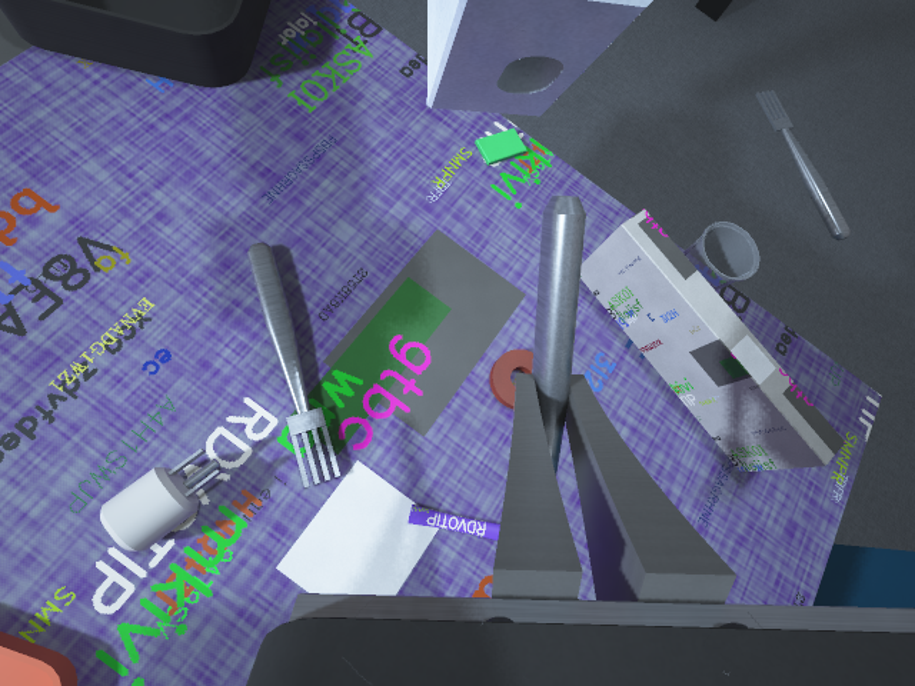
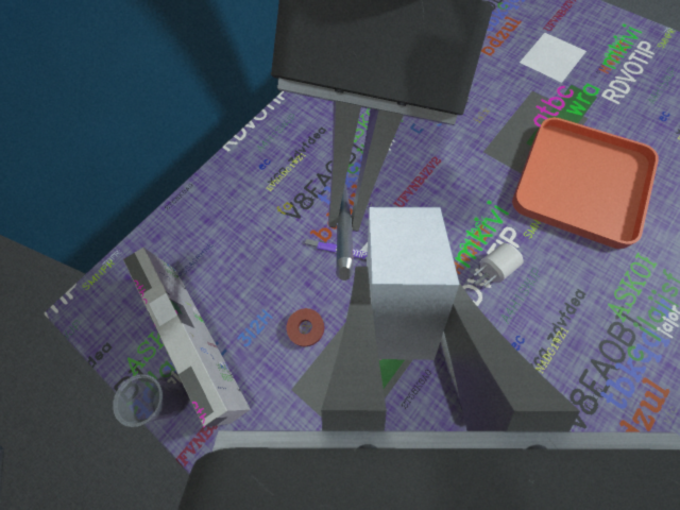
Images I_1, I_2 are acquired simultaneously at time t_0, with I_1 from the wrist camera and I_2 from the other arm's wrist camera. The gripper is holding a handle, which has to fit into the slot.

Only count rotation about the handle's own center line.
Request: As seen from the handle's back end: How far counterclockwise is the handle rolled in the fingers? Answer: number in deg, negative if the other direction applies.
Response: -9.3

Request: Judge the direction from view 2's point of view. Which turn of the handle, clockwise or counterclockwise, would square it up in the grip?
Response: Clockwise

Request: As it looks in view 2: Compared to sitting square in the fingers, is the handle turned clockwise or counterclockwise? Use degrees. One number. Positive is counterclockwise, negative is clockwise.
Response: 9.3

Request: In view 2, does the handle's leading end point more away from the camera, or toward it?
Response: Toward
